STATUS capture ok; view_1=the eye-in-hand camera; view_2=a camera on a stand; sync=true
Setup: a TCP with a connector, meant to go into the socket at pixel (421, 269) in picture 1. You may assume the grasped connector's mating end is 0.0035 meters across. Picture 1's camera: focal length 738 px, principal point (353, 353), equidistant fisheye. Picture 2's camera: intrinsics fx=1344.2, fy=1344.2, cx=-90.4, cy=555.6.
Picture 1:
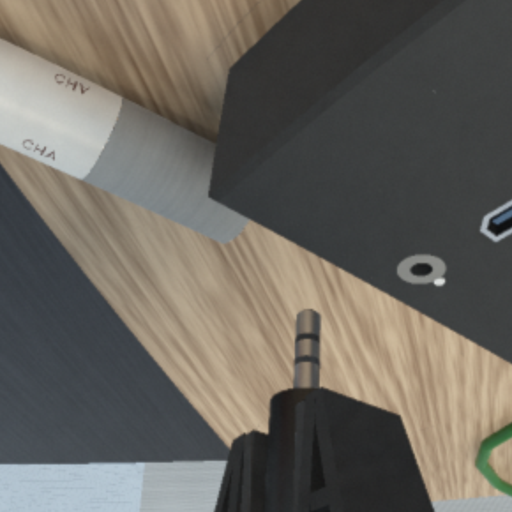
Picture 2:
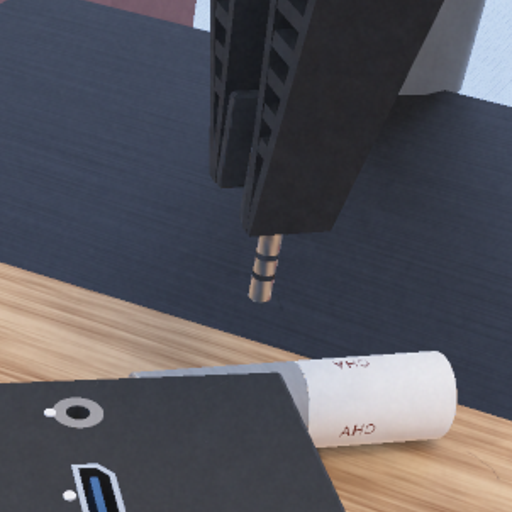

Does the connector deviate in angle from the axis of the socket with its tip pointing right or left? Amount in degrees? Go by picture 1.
0°
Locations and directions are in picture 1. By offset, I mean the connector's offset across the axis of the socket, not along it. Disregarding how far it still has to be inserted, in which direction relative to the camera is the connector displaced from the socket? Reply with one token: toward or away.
toward
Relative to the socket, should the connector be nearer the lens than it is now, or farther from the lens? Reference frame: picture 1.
Farther
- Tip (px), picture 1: (308, 313)
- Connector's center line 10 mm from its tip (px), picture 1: (306, 376)
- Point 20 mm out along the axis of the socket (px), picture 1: (428, 366)
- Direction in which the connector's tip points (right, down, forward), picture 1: [0.00, -0.87, 0.49]
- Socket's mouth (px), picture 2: (78, 412)
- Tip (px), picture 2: (258, 299)
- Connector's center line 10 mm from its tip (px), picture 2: (269, 243)
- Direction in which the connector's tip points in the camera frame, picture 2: [0.01, 0.75, 0.66]
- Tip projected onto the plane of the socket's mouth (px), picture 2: (236, 412)
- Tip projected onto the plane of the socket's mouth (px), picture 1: (312, 194)
